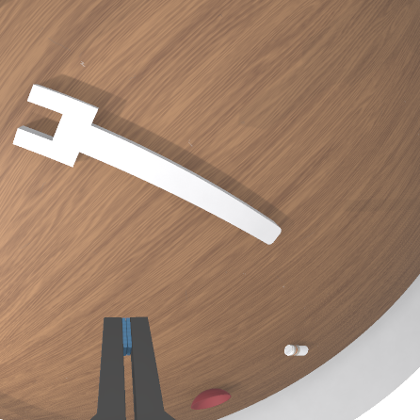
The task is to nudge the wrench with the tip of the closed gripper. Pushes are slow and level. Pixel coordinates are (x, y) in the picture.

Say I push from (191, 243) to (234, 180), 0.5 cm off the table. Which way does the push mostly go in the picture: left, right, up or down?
up

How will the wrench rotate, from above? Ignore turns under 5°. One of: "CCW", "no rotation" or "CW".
CCW
